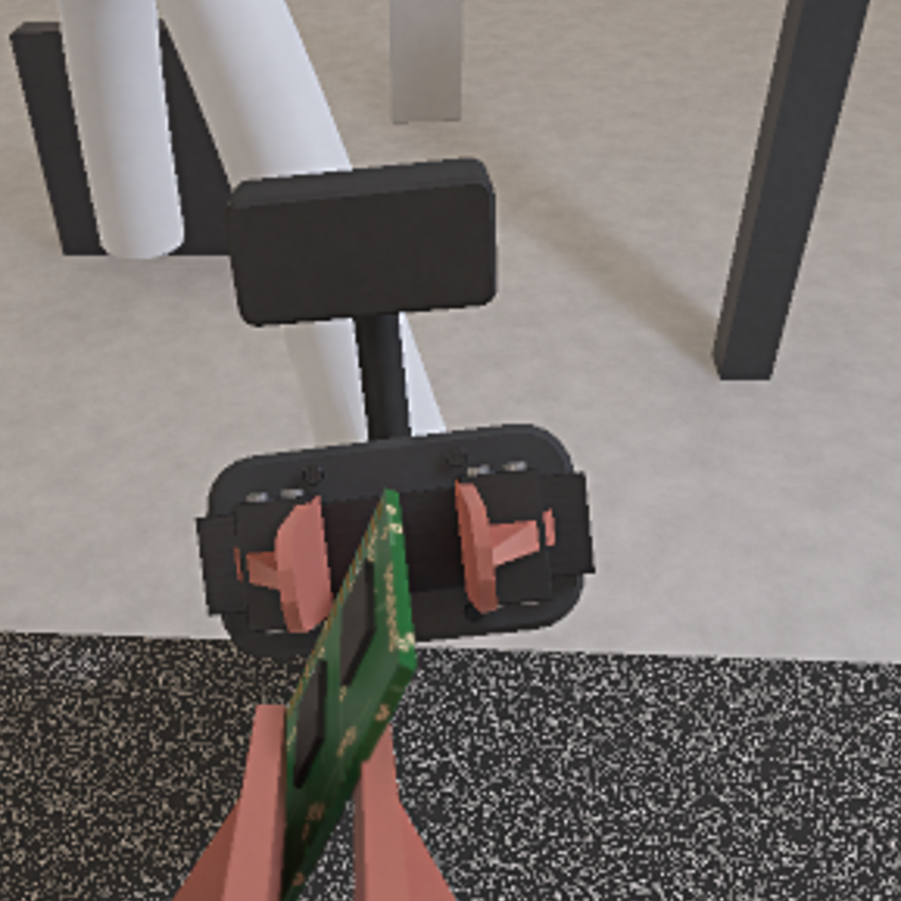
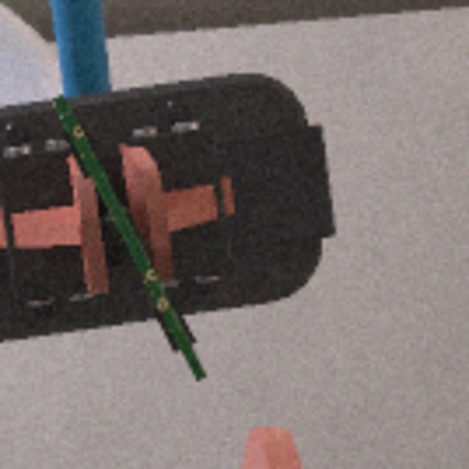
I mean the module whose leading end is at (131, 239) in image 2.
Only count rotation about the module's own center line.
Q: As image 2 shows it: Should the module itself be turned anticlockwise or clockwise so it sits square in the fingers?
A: Clockwise
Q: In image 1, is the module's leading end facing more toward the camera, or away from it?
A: Away
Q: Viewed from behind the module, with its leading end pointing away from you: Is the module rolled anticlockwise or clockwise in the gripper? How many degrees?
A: 19° clockwise
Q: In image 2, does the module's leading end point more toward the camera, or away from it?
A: Toward
